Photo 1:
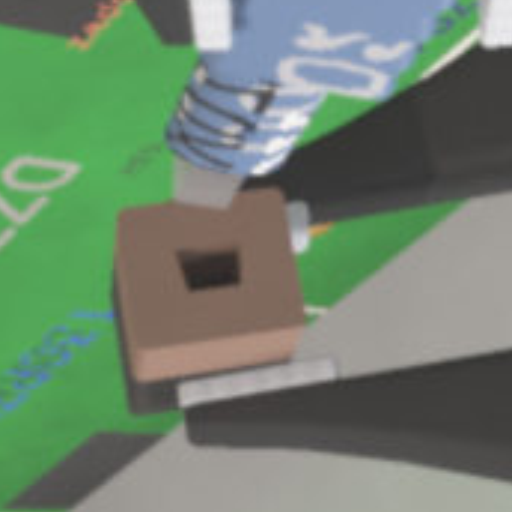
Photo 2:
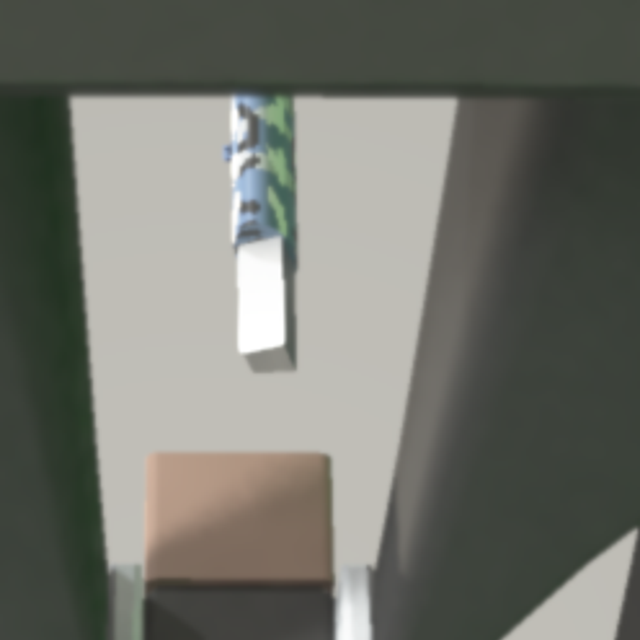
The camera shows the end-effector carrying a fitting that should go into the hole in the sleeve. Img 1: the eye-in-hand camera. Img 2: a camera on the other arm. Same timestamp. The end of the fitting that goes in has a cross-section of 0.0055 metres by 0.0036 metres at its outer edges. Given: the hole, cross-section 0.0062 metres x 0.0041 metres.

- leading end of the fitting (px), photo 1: [201, 186]
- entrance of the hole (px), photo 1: [211, 267]
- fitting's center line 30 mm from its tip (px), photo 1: [287, 31]
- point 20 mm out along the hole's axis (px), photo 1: [228, 186]
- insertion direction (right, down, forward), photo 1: [-0.11, 0.40, 0.91]
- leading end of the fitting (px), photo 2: [268, 360]
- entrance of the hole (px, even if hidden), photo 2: [236, 504]
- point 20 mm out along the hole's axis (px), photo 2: [235, 282]
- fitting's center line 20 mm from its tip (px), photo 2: [264, 133]
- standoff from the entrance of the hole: 13.7 mm
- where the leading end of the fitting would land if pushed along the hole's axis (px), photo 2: [270, 512]
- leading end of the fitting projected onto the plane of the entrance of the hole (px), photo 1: [191, 241]
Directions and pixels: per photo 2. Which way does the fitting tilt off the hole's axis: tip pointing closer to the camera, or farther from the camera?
farther
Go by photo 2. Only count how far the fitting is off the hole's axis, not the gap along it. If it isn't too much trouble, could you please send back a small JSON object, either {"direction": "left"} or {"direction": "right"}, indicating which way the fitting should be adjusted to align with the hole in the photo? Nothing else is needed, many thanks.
{"direction": "left"}
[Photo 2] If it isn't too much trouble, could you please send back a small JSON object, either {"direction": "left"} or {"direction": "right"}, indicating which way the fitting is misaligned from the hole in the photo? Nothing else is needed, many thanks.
{"direction": "right"}
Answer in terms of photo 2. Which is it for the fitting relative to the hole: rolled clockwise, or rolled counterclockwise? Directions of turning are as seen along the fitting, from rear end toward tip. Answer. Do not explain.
clockwise
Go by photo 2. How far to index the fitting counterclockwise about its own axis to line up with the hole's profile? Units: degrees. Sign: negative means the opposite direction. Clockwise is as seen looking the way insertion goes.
15.1
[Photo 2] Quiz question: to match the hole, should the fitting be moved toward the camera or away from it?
Toward it
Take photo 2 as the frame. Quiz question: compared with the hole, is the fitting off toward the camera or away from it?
Away from it
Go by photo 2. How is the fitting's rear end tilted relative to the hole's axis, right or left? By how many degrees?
left, 0.4°
